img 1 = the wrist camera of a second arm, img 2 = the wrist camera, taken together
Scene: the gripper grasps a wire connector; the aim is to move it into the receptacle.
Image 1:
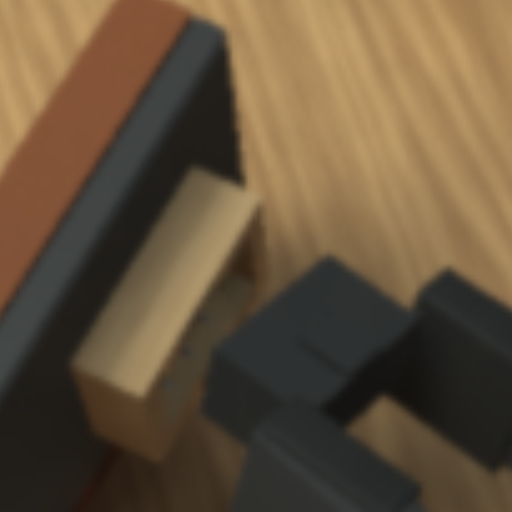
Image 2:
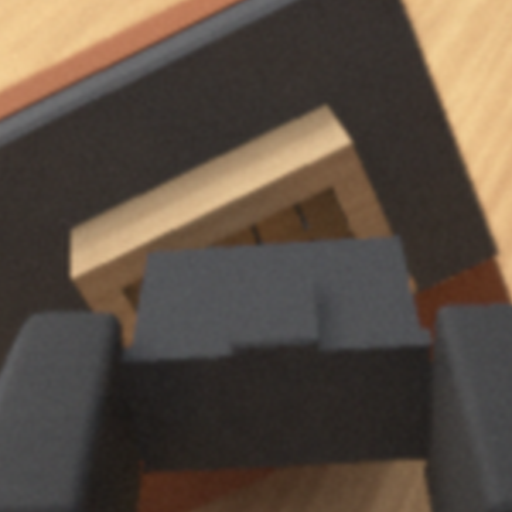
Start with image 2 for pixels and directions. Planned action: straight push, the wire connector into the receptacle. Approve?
Not yet. Tilt the wire connector's tail end 12 degrees to the right and 2 degrees toward the viewer, pivoting on its leading end. Turn it 19 degrees anticlockwise, as seen from its tail end. Move the wire connector 2 mm to the left and 3 mm away from the viewer. Then push it straight in.
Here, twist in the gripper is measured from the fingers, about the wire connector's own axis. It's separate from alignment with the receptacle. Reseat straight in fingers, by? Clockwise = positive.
+3°
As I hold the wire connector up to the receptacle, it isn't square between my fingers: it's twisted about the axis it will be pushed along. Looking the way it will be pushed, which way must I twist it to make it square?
Clockwise
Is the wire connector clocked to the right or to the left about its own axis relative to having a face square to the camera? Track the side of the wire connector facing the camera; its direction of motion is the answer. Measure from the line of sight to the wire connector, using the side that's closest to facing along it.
left
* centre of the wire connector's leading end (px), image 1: [263, 331]
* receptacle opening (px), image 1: [209, 333]
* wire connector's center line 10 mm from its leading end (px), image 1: [316, 370]
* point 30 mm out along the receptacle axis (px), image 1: [391, 416]
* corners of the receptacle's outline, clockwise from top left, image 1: [250, 234], [256, 284], [170, 430], [159, 386]
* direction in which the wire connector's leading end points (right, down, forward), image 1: [-0.79, -0.59, 0.18]
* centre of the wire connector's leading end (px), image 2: [277, 295]
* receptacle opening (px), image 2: [251, 284]
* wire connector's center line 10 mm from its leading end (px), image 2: [278, 358]
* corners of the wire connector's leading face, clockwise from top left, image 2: [148, 250], [398, 234], [399, 338], [165, 351]
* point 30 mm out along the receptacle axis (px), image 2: [309, 465]
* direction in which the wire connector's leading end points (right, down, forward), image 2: [0.02, -0.49, 0.87]
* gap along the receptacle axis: 8 mm
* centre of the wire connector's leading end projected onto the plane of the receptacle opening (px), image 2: [264, 259]
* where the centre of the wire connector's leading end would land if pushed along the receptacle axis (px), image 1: [217, 310]
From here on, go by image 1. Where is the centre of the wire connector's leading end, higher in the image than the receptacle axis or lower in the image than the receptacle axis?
higher
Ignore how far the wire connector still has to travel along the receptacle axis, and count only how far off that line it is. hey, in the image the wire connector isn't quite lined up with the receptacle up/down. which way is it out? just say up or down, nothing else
up
